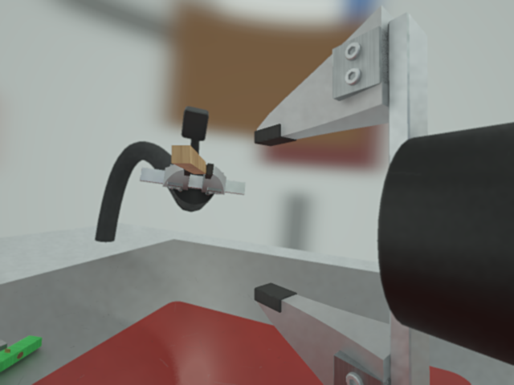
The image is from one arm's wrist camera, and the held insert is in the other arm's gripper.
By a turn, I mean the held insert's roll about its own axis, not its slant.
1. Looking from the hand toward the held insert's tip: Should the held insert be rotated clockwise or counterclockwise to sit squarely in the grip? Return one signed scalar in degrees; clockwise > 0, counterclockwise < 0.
-9
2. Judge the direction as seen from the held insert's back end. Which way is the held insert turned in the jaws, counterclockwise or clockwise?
Clockwise
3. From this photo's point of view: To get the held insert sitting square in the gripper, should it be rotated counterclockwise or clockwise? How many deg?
Clockwise, 9°
